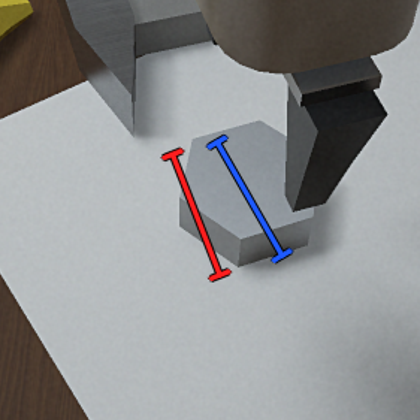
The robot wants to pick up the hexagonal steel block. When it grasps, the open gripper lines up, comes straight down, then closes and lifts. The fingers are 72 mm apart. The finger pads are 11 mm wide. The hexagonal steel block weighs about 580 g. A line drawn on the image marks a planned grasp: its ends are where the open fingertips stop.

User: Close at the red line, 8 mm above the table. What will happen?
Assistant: It slips out as the fingers close.
